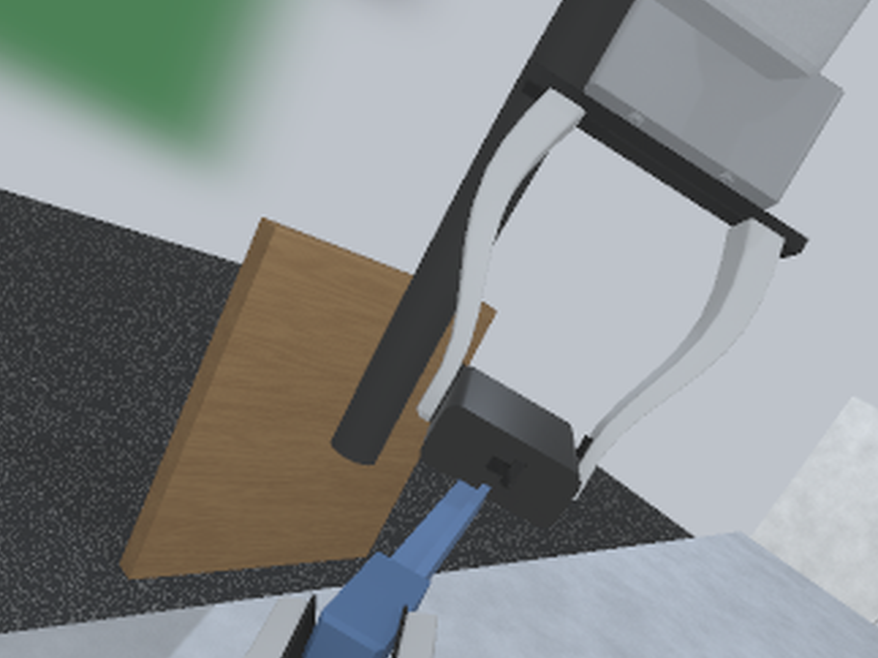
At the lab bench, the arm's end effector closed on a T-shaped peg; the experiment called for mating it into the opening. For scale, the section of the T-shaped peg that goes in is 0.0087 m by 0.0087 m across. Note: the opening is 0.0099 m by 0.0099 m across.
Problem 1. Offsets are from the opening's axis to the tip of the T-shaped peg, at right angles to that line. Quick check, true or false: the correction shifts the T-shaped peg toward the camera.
False

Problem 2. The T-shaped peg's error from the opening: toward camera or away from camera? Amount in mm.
Toward camera, 1.8 mm.

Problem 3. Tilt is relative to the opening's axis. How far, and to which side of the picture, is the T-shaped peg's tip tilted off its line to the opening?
11° to the right

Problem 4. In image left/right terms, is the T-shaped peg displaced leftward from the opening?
Yes

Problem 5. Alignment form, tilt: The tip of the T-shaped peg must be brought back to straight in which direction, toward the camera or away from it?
The tip must be brought back 5° toward the camera.
